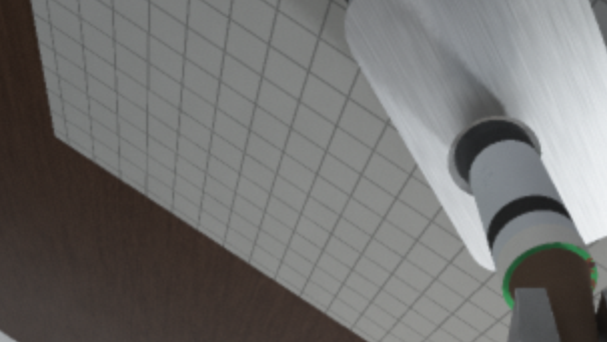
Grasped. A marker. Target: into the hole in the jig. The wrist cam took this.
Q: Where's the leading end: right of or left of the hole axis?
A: right

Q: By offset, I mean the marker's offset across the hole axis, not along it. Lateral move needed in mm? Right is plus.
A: -1.5 mm

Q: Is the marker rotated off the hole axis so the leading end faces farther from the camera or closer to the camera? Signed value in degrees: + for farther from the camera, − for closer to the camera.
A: 3

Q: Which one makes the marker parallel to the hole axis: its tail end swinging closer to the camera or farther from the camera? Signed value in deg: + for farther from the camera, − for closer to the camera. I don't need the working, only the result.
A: 3

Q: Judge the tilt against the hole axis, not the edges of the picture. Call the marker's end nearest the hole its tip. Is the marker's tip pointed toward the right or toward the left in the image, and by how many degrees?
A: Toward the left, 3°

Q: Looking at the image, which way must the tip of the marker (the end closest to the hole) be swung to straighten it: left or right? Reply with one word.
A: right

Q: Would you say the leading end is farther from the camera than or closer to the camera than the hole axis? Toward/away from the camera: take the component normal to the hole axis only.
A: closer

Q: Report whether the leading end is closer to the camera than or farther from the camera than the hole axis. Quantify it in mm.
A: 4.3 mm closer
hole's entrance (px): (494, 159)
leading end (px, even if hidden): (500, 159)
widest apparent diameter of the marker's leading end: 64 px
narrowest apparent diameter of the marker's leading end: 56 px
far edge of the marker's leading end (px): (506, 186)
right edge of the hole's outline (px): (533, 148)
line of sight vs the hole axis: 29°
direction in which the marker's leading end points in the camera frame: [-0.03, -0.56, 0.83]
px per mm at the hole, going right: 3.7
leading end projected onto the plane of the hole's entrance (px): (496, 144)
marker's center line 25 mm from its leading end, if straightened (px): (513, 211)
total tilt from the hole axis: 4°
